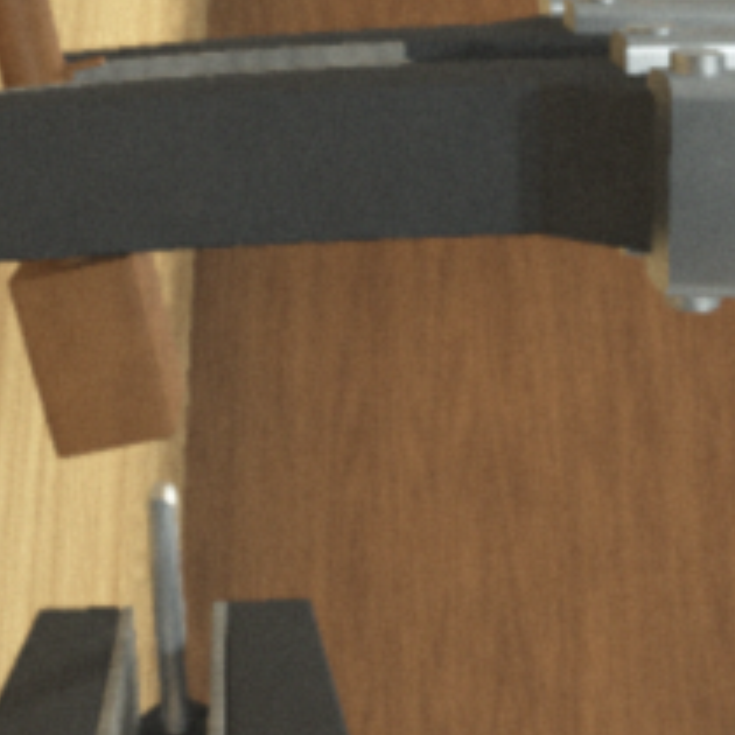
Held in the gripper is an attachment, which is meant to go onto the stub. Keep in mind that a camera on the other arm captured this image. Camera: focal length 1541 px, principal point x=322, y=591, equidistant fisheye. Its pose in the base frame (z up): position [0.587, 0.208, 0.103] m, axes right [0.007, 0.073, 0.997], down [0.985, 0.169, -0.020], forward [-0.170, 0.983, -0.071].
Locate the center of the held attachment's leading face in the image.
x=123, y=421

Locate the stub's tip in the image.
x=159, y=490

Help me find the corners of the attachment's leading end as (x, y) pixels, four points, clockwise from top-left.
x=75, y=406, x=185, y=384, x=175, y=437, x=55, y=462

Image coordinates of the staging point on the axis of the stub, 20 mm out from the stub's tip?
x=146, y=303

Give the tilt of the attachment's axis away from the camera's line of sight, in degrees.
70.5 degrees

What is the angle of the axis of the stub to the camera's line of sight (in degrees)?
65.5 degrees

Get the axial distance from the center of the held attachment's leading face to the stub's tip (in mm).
8.2 mm

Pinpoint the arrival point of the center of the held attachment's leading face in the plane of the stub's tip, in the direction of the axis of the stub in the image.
x=128, y=496

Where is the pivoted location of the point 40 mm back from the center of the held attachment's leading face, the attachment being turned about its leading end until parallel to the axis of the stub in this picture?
x=96, y=18

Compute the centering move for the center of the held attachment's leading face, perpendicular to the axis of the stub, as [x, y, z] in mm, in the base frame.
[-0.9, 1.3, 2.9]

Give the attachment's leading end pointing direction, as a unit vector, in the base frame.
[0.78, 0.61, 0.14]

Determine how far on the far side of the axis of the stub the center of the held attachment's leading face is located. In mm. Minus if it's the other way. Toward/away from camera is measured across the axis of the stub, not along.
-1.0

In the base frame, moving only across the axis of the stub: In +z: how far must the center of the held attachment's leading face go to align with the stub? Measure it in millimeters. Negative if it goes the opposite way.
2.9

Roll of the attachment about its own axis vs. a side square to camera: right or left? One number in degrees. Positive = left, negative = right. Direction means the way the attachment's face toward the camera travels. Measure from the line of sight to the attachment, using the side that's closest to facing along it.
11.1

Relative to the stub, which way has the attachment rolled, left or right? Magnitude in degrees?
left, 0.4 degrees
